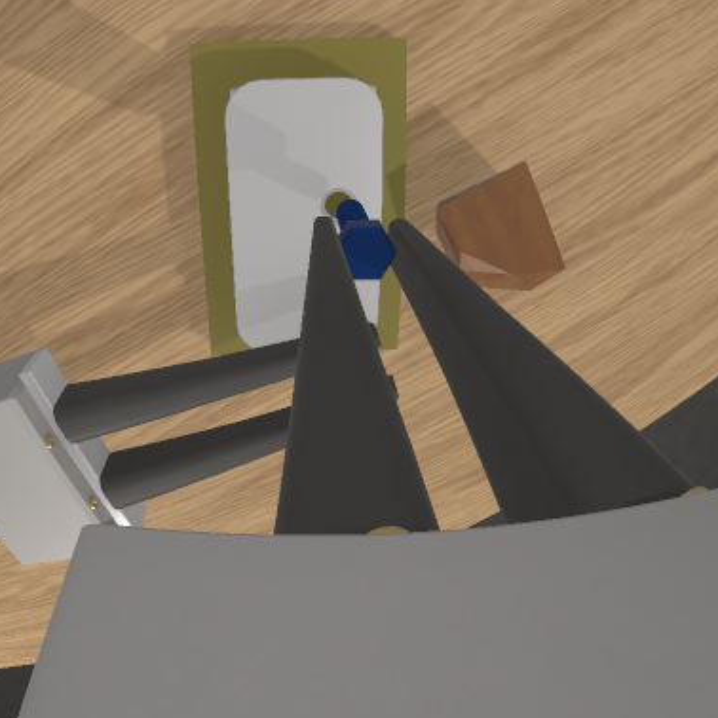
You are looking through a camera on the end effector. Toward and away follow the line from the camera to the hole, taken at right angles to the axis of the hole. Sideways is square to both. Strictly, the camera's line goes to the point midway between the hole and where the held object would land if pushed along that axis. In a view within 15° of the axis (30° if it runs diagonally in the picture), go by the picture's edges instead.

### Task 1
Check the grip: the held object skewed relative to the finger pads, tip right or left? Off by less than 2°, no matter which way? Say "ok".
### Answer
ok
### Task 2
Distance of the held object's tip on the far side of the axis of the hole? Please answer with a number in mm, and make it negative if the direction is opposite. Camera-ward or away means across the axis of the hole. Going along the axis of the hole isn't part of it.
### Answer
-0.8
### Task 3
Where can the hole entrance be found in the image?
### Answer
(339, 206)
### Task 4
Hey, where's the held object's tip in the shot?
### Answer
(349, 212)
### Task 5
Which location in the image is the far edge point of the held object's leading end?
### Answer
(355, 224)
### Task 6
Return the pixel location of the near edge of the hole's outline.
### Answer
(333, 194)
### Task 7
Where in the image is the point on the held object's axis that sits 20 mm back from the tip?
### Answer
(356, 230)
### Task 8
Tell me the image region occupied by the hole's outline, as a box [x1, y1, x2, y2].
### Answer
[325, 193, 353, 220]
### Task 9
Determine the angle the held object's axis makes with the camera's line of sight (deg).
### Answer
17
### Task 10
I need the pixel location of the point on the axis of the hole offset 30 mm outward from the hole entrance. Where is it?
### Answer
(350, 232)
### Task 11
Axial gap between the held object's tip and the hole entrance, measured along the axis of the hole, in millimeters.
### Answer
13.8 mm
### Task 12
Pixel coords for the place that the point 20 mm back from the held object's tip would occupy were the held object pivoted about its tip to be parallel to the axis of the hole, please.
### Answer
(358, 230)
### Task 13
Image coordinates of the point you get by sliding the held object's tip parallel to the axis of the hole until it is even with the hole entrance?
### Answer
(344, 201)
